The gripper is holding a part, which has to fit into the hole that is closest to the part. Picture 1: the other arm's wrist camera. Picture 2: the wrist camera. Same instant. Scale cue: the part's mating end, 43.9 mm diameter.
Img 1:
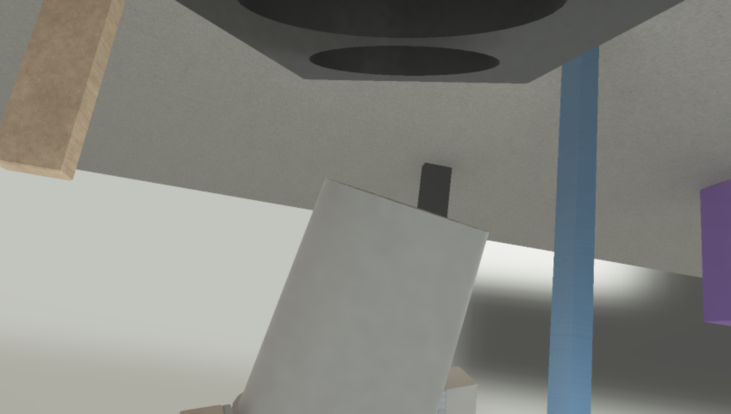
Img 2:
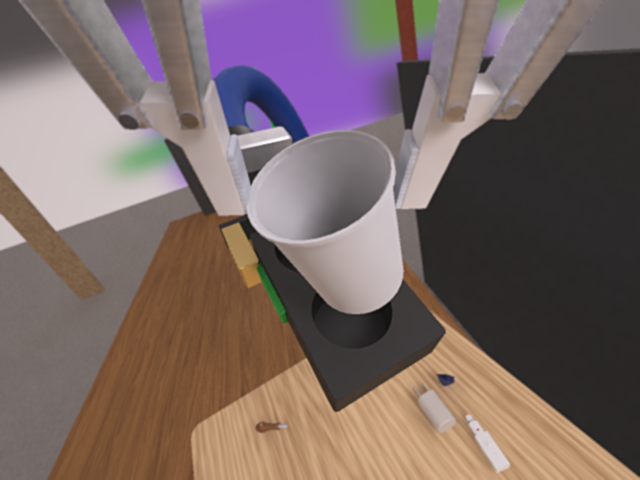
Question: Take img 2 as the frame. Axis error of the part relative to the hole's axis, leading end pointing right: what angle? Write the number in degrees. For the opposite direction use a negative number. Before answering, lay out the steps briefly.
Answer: Leading end at (358, 272)
50 mm back along its center line: (329, 207)
If it were straight, that would be at (367, 199)
The difference has a component of 37.3 px left
At about 2.64 px/mm, that's 37.3 / 2.64 = 14.1 mm
Its back end leans asin(14.1 / 50) = 16° that way, so its leading end points right
So: 16
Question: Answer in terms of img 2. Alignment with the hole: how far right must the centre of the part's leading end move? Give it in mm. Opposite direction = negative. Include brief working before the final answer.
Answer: Leading end at (358, 272), hole at (351, 308)
Gap along the axis ≈ 35.8 mm
Pushed straight in, it lands at (354, 305)
Its miss has a component of 2.2 px right
Scale that way ≈ 1.71 px/mm
Offset = 2.2 / 1.71 = 1.3 mm
So: -1.3
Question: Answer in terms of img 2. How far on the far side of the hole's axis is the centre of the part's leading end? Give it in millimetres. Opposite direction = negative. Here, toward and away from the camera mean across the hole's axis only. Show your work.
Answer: Img 2: leading end at (358, 272), hole at (351, 308)
Img 1: leading end at (406, 204), hole at (403, 63)
Let g be the gap along the axis, d the offset away from img 2's camera, and s the offset to the right in img 2
s ≈ 1.3 mm
In img 2 it looks 18.0 mm out along the axis: 0.46 g + 0.89 d - 0.01 s = 18.0
In img 1 it looks 35.3 mm out along the axis: 0.99 g - 0.12 d + 0.09 s = 35.3
Solving: g = 35.8 mm, d = 1.8 mm
So: 1.8
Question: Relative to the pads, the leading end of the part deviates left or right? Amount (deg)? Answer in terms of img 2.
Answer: 18° right
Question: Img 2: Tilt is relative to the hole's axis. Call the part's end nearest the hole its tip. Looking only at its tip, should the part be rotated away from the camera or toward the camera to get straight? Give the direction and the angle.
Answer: Toward the camera, 6°
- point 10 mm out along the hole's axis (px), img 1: (401, 103)
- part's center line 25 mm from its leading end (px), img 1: (375, 295)
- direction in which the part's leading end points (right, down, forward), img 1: [0.32, -0.95, -0.04]
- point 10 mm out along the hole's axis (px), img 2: (352, 300)
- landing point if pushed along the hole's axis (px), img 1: (411, 63)
